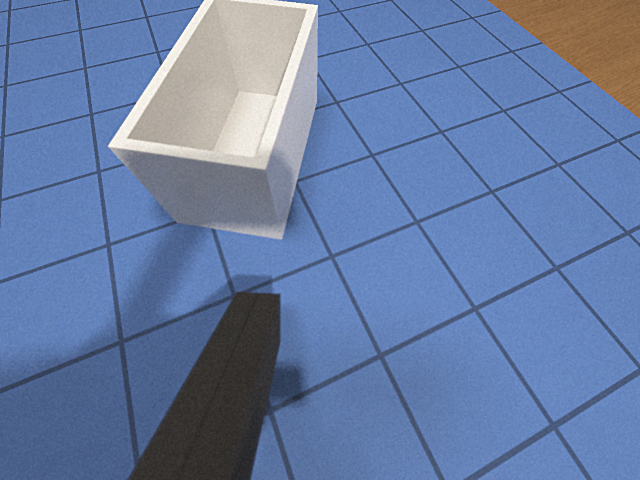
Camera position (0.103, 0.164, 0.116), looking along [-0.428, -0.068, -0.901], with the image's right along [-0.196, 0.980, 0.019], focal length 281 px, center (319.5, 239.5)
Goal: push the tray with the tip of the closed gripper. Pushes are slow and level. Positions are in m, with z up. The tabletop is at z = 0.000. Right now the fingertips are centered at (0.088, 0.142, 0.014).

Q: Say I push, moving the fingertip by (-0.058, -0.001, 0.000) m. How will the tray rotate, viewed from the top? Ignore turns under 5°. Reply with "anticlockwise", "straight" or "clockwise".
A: anticlockwise

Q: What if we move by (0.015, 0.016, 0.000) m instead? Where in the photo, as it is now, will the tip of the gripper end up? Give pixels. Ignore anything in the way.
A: (293, 373)

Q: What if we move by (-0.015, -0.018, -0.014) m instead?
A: (234, 277)

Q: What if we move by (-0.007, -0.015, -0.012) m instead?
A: (233, 298)

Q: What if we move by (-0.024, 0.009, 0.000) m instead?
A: (299, 258)

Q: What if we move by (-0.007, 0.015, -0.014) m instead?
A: (305, 313)
